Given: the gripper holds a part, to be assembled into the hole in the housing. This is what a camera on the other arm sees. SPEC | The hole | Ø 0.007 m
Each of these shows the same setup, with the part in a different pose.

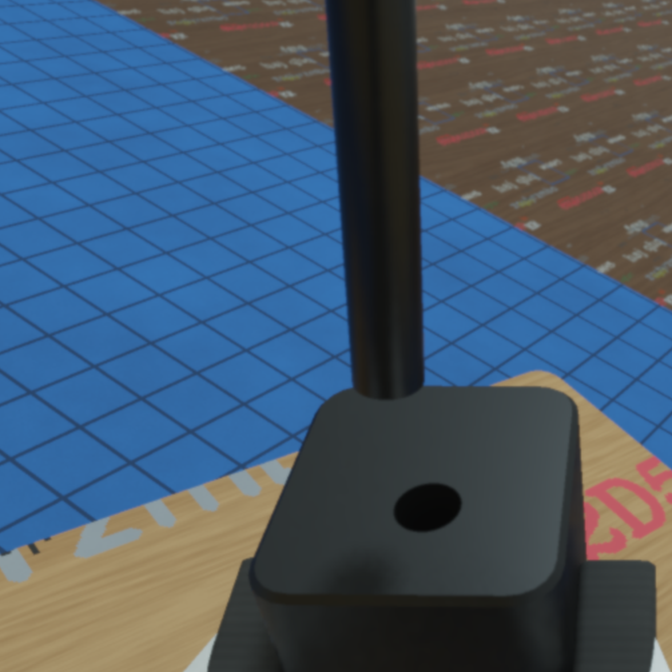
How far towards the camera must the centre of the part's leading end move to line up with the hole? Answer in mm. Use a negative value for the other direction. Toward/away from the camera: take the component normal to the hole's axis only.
2.6
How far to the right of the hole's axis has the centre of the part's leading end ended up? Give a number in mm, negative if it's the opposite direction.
-1.3
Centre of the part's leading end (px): (388, 380)
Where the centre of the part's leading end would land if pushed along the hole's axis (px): (412, 492)
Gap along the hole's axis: 15.1 mm

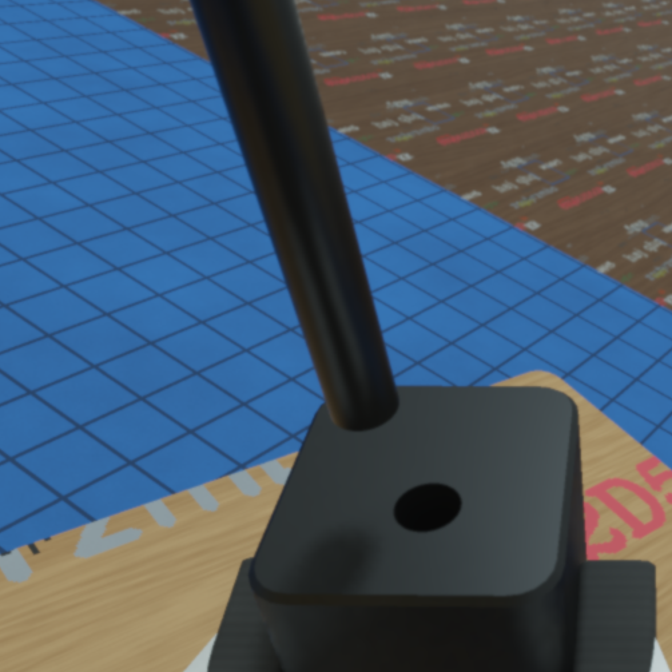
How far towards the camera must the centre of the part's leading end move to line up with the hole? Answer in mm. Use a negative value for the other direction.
4.4
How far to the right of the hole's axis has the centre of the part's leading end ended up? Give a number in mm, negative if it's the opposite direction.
-3.9
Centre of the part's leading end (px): (364, 405)
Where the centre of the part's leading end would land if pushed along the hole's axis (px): (383, 487)
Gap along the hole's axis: 11.2 mm

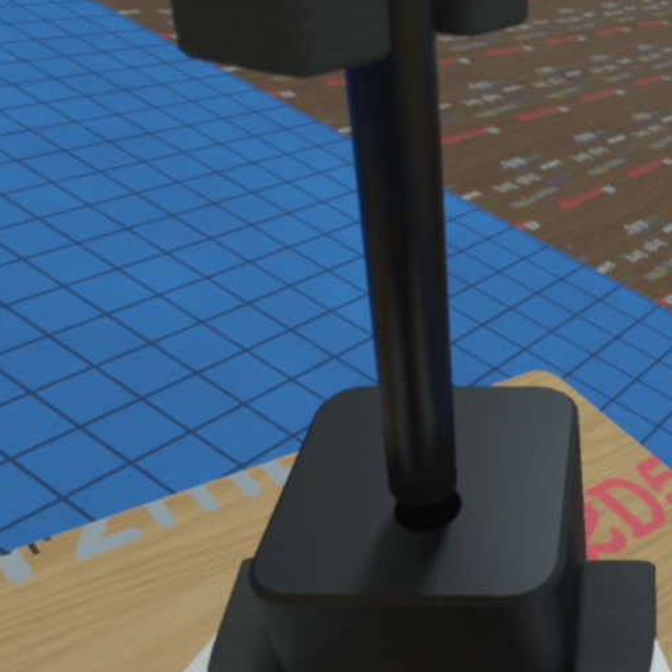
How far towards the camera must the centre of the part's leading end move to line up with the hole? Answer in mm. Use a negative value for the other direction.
0.0
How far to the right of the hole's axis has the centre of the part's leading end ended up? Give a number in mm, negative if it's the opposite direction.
0.0
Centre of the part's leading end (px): (423, 481)
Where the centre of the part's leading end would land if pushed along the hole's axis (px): (427, 506)
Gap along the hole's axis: 3.6 mm
